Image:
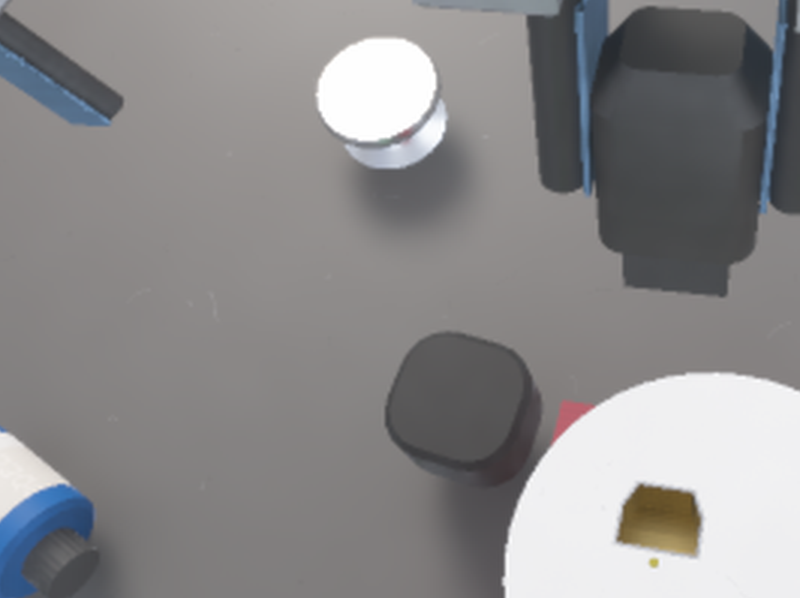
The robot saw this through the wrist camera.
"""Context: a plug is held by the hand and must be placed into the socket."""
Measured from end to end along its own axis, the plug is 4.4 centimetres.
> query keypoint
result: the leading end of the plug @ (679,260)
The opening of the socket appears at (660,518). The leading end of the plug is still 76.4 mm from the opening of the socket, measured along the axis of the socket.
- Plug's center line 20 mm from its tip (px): (681,172)
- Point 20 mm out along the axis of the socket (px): (660,475)
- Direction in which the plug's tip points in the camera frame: [0.04, 0.67, 0.74]
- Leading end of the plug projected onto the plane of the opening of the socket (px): (674,474)
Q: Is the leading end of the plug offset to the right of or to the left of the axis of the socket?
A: Right
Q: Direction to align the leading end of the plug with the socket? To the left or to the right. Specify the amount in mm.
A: Left, 2.7 mm
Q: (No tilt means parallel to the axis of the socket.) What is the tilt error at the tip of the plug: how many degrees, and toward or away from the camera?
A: 3° toward the camera
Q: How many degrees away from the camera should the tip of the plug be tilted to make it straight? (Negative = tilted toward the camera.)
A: 3°
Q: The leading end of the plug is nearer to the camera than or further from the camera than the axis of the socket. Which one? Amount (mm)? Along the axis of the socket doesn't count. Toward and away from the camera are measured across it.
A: Further, 9.3 mm
